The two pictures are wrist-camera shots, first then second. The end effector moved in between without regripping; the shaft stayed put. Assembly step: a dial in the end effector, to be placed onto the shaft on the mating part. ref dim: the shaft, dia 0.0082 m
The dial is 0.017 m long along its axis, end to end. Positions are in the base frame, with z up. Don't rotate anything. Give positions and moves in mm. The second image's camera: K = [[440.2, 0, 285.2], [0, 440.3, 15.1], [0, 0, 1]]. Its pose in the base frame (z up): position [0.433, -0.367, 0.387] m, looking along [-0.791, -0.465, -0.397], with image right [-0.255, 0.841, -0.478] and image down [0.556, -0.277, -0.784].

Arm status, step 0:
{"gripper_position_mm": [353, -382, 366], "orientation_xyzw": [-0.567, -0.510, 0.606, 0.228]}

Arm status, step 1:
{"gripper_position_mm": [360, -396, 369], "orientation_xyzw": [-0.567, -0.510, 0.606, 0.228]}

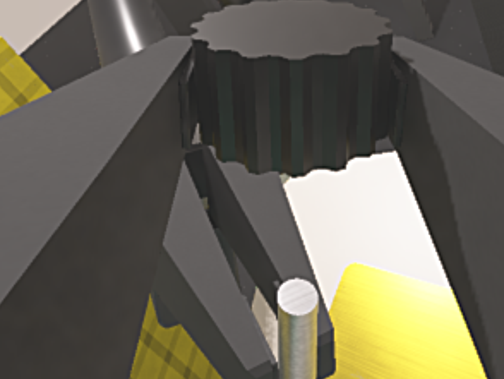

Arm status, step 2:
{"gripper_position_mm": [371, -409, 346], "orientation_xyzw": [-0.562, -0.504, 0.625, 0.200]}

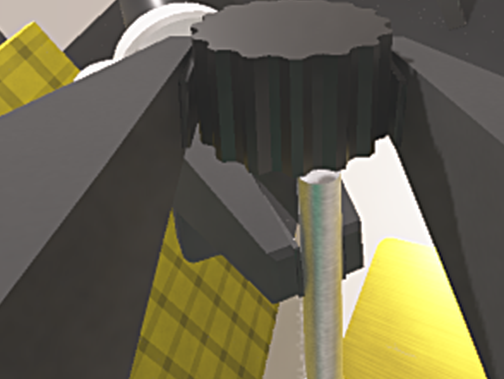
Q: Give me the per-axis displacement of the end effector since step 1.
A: [11, -13, -23]
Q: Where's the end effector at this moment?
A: [371, -409, 346]
